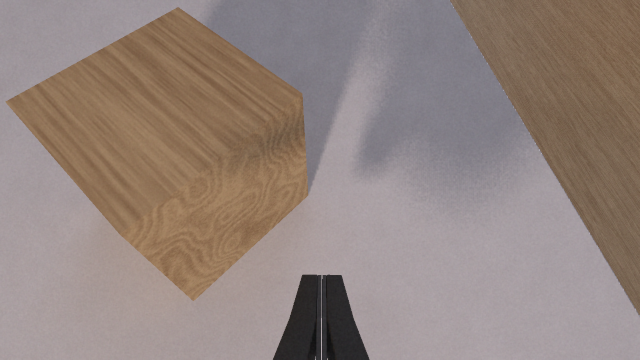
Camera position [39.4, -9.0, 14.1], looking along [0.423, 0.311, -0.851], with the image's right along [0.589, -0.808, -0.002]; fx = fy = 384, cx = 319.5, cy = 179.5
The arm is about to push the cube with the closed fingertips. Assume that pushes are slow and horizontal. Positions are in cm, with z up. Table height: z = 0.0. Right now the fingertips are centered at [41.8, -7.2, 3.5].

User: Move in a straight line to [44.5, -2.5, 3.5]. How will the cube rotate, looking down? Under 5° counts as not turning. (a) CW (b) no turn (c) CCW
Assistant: c
